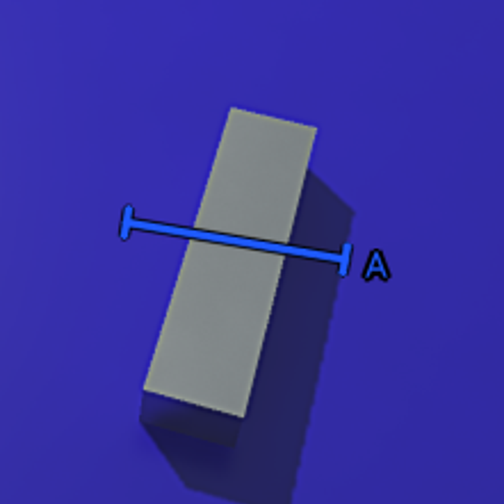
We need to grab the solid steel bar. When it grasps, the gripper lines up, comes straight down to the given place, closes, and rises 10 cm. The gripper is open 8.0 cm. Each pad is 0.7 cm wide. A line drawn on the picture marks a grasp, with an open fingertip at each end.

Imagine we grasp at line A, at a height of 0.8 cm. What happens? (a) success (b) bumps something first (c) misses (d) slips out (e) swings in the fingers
a
